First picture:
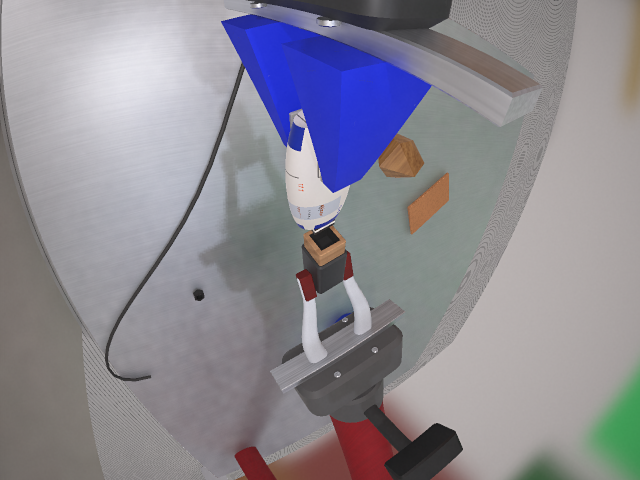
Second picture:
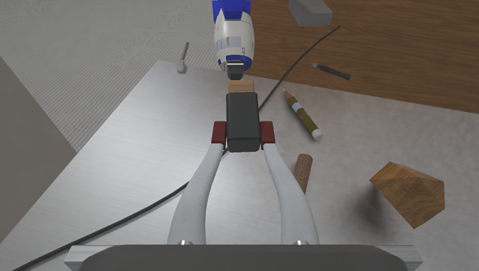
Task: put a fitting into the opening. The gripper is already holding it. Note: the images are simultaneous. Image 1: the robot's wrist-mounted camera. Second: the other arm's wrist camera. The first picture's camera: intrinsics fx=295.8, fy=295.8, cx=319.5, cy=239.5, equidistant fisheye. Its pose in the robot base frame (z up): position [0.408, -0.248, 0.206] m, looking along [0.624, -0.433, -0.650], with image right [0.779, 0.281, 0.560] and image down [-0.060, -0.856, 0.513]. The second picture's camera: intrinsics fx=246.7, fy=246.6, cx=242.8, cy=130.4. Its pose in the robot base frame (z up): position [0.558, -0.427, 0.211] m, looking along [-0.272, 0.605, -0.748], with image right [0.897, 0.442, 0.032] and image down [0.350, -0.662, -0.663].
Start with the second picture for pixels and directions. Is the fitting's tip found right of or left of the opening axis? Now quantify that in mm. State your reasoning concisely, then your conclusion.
Tip at [235, 77], opening at [240, 87]
Gap along the axis ≈ 9.9 mm
Pushed straight in, it lands at [236, 88]
Its miss has a component of 4.9 px left
Scale that way ≈ 1.53 px/mm
Offset = 4.9 / 1.53 = 3.2 mm
Answer: left, 3.2 mm
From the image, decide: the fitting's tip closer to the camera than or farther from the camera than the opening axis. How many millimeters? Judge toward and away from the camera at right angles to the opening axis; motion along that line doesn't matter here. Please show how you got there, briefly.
The second picture: tip at [235, 77], opening at [240, 87]
The first picture: tip at [317, 226], opening at [324, 237]
Let g be the gap along the axis, d the offset away from the second picture's camera, and s the offset to the right in the second picture
s ≈ -3.2 mm
In the second picture it looks 7.1 mm out along the axis: 0.79 g - 0.61 d - 0.01 s = 7.1
In the first picture it looks 5.1 mm out along the axis: 0.58 g + 0.68 d + 0.45 s = 5.1
Solving: g = 9.9 mm, d = 1.2 mm
Answer: farther, 1.2 mm
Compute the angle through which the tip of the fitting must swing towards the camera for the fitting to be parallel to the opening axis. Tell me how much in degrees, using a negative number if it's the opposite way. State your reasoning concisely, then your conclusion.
Tip at [235, 77]
50 mm back along its center line: [233, 23]
If it were straight, that would be at [233, 26]
The difference has a component of 3.2 px closer to the camera
At about 1.11 px/mm, that's 3.2 / 1.11 = 2.9 mm
Its tail end leans asin(2.9 / 50) = 3° that way, so its tip points farther from the camera
Answer: 3
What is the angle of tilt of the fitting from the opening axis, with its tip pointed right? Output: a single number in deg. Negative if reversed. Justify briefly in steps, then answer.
Tip at [235, 77]
50 mm back along its center line: [233, 23]
If it were straight, that would be at [233, 26]
The difference has a component of 0.7 px right
At about 1.31 px/mm, that's 0.7 / 1.31 = 0.5 mm
Its tail end leans asin(0.5 / 50) = 1° that way, so its tip points left
Answer: -1
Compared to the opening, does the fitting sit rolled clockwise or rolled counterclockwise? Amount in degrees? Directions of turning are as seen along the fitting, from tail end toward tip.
counterclockwise, 1°
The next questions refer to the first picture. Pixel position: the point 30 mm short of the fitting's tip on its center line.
[320, 183]
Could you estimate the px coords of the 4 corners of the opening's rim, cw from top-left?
[308, 235], [327, 225], [340, 240], [321, 250]
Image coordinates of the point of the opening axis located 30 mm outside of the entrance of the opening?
[325, 196]
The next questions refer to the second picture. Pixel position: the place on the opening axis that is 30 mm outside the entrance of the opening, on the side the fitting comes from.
[239, 53]
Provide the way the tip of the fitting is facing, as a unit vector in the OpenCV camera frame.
[0.04, 0.91, -0.41]
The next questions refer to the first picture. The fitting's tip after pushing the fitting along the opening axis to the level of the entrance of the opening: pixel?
[317, 238]
